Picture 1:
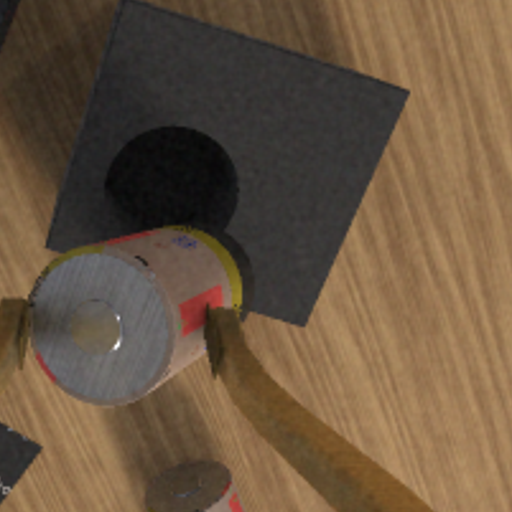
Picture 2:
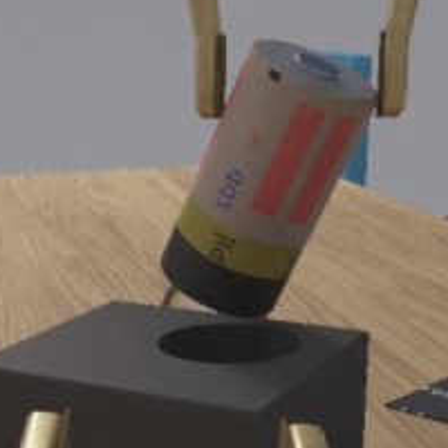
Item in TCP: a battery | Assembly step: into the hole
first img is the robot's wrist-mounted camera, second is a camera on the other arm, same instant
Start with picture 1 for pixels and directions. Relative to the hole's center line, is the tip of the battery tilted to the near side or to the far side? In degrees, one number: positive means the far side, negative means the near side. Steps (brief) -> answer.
Tip at (193, 283)
50 mm back along its center line: (119, 317)
If it were straight, that would be at (216, 366)
The difference has a component of 62.3 px to the near side
At about 4.35 px/mm, that's 62.3 / 4.35 = 14.3 mm
Its tail end leans asin(14.3 / 50) = 17° that way, so its tip points to the far side
Answer: 17
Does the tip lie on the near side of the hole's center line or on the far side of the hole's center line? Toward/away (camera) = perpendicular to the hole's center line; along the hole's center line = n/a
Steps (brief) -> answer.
Picture 1: tip at (193, 283), hole at (171, 193)
Picture 2: tip at (217, 282), hole at (228, 342)
Let g be the gap along the axis, d the offset away from picture 1's camera, and s the offset to the right in picture 1
s ≈ -0.9 mm
In picture 1 it looks 24.7 mm out along the axis: 0.25 g + 0.97 d + 0.01 s = 24.7
In picture 2 it looks 15.9 mm out along the axis: 0.96 g + 0.28 d - 0.05 s = 15.9
Solving: g = 9.8 mm, d = 22.9 mm
Answer: far side
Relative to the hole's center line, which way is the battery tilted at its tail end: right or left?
left
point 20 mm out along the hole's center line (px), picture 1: (176, 212)
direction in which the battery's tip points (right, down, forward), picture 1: [0.45, -0.14, 0.88]
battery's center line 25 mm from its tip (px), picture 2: (255, 201)
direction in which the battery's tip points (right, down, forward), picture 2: [-0.33, 0.77, 0.54]
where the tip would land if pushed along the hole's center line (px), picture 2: (217, 318)
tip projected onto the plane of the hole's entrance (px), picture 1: (190, 271)
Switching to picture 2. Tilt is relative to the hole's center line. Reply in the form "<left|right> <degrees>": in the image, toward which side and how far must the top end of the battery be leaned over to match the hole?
left 22
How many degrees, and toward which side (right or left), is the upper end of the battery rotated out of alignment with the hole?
22° to the right
